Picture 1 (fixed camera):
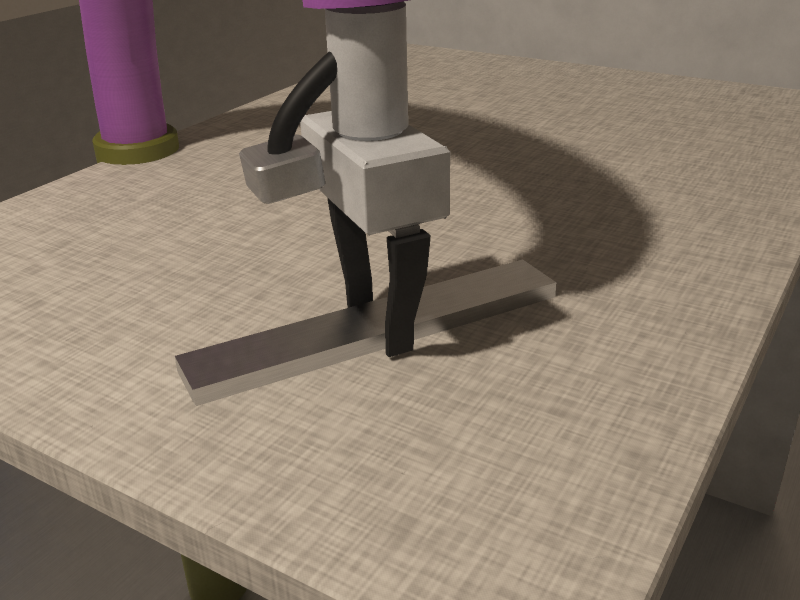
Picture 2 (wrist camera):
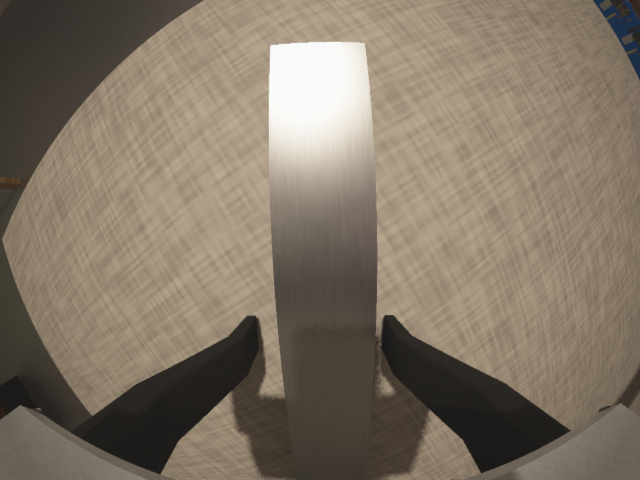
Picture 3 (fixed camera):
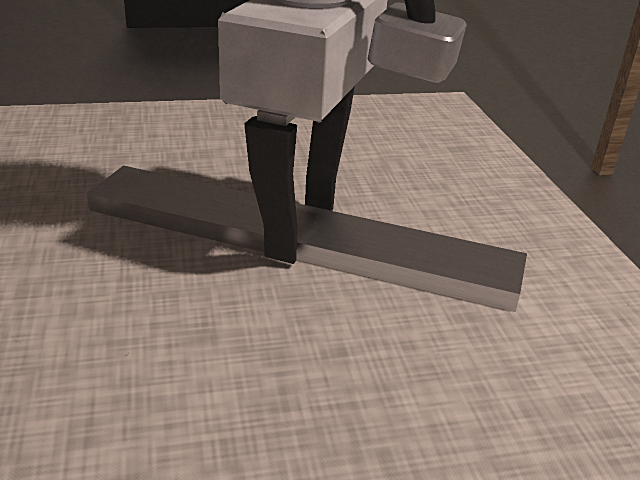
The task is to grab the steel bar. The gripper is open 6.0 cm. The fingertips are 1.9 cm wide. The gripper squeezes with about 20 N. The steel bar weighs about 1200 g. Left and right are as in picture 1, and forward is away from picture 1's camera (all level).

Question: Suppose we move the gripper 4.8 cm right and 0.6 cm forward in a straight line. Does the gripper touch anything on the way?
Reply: Yes
